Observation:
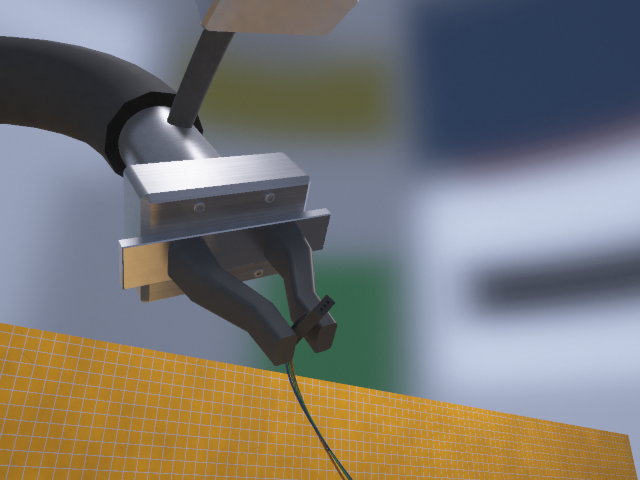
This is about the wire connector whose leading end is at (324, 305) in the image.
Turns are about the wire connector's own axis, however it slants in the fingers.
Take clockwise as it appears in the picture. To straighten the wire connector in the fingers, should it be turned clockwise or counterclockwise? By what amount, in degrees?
Clockwise, 29°
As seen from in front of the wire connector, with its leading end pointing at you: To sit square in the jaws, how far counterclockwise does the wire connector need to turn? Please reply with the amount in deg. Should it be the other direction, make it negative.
-29
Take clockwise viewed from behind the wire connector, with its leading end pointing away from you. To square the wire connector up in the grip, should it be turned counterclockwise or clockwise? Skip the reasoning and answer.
Counterclockwise
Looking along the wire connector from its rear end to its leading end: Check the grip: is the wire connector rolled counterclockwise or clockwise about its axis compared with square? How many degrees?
Clockwise, 29°
